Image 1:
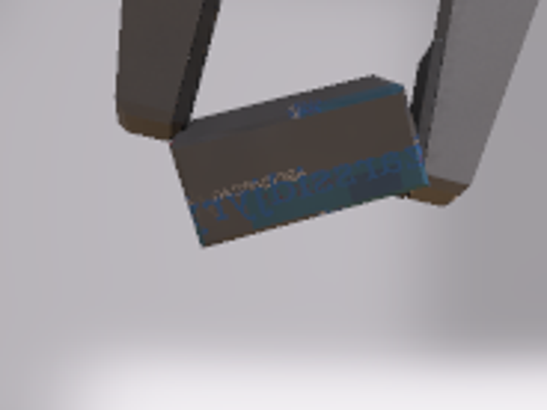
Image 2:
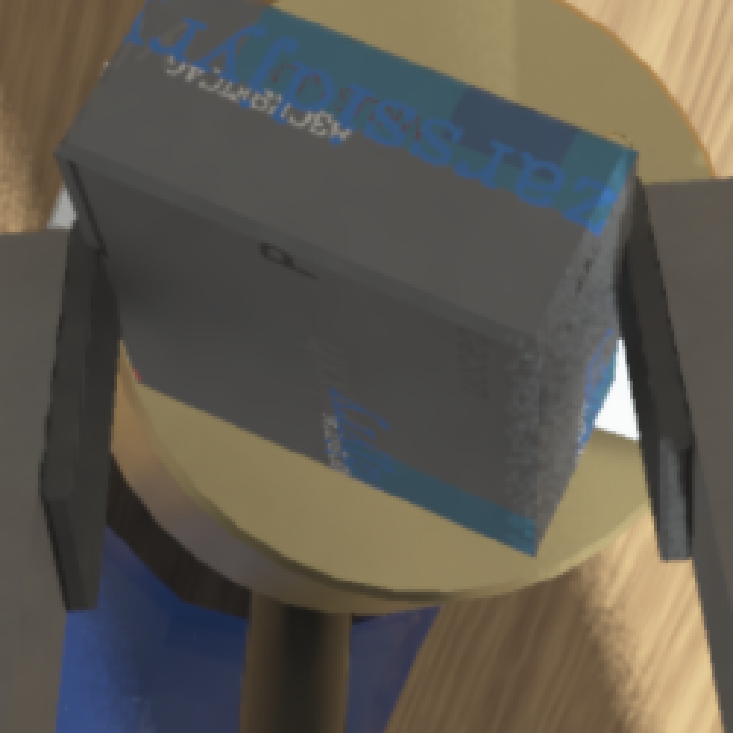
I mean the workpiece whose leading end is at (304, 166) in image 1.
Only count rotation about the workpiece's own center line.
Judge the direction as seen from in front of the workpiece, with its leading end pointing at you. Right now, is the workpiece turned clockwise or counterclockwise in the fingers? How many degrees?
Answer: counterclockwise, 29 degrees

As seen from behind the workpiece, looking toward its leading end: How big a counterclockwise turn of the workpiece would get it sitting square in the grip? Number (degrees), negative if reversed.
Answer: 29

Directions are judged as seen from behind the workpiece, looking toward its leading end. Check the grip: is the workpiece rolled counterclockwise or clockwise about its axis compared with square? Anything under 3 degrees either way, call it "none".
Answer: clockwise
